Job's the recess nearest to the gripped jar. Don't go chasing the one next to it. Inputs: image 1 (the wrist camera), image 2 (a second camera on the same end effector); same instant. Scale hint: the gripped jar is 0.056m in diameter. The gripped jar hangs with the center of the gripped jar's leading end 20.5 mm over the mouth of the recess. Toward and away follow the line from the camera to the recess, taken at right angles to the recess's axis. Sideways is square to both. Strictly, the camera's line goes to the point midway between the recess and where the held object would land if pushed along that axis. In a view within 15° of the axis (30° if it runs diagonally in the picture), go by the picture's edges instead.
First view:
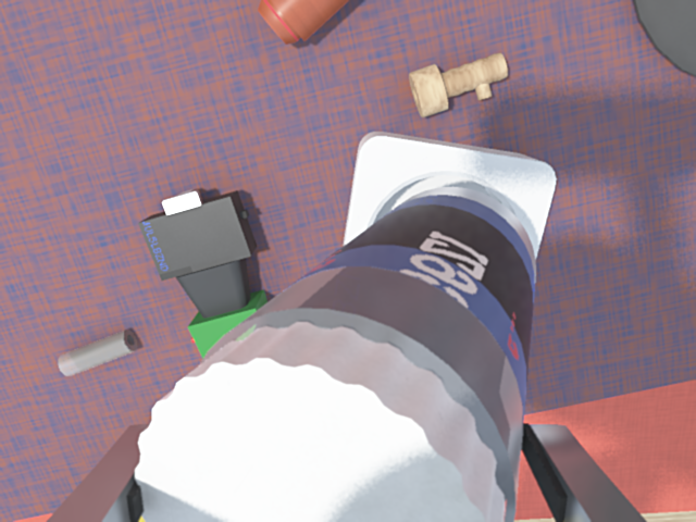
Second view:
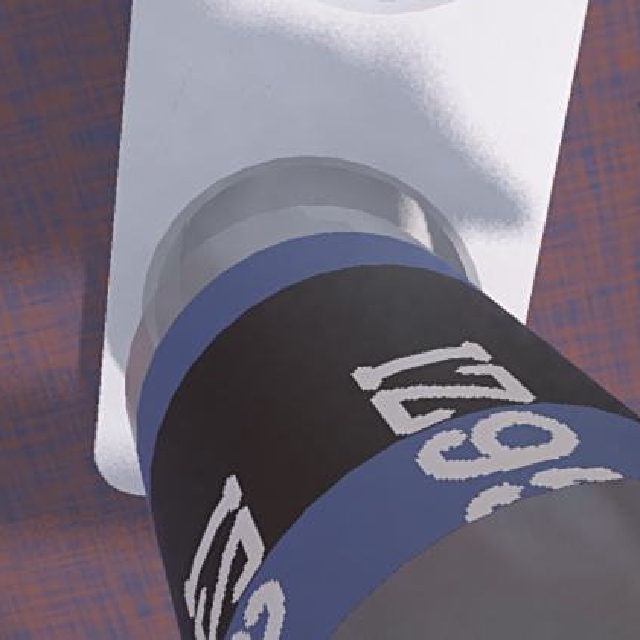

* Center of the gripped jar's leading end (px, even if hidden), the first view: (451, 265)
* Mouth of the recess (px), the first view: (442, 250)
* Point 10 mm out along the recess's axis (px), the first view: (446, 257)
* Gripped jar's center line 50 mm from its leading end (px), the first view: (420, 320)
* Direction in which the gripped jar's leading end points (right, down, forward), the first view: [0.33, -0.28, 0.90]
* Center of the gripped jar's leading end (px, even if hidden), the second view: (302, 371)
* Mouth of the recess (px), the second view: (313, 324)
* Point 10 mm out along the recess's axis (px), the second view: (308, 345)
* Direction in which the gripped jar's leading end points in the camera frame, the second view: [-0.33, -0.26, 0.91]
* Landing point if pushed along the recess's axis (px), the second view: (313, 325)
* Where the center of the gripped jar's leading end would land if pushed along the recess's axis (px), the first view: (442, 249)
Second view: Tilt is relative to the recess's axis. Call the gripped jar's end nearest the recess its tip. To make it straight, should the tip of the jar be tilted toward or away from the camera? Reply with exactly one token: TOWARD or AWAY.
TOWARD
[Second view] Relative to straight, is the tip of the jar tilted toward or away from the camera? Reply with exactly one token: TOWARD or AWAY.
AWAY
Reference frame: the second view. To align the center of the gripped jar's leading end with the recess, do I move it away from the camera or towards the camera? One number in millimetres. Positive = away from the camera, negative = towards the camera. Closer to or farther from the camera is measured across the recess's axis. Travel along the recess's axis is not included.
-0.2
